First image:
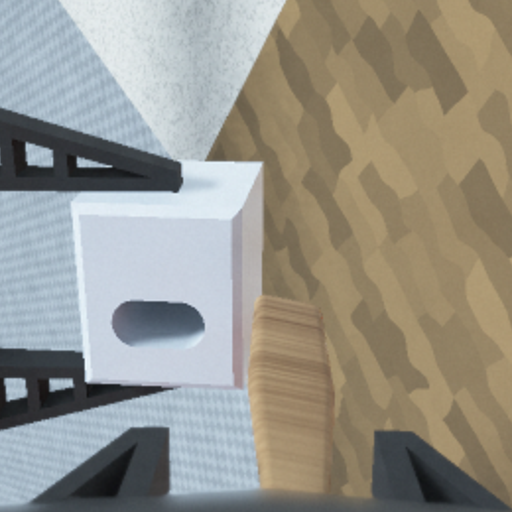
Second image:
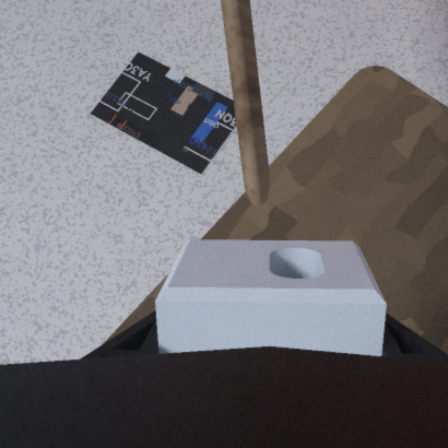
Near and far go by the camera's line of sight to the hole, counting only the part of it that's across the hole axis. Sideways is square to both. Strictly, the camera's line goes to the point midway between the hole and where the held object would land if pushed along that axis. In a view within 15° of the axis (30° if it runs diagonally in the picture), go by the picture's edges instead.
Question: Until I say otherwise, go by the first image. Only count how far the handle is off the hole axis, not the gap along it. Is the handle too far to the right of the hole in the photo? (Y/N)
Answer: Y
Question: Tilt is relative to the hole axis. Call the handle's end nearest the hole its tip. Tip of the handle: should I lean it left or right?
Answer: Right.
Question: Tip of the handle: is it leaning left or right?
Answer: Left.
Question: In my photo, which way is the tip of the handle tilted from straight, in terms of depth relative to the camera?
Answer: Away from the camera
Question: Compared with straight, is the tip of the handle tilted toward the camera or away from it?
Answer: The tip is tilted 9° away from the camera.
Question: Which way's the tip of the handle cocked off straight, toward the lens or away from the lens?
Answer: Away
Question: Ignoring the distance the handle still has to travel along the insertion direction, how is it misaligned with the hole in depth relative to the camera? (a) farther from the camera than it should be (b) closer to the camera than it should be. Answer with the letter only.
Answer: b
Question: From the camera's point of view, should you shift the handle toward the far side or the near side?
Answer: The far side
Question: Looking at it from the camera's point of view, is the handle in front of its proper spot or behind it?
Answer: front
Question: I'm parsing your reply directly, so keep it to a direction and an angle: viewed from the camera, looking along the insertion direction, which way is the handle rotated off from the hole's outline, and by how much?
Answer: clockwise 11°
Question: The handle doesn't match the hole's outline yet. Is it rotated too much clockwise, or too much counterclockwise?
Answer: It's rotated too much clockwise.
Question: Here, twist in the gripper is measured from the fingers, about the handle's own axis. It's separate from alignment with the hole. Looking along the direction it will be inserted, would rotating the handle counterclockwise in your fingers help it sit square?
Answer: Yes
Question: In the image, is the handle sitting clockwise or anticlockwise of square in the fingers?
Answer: clockwise
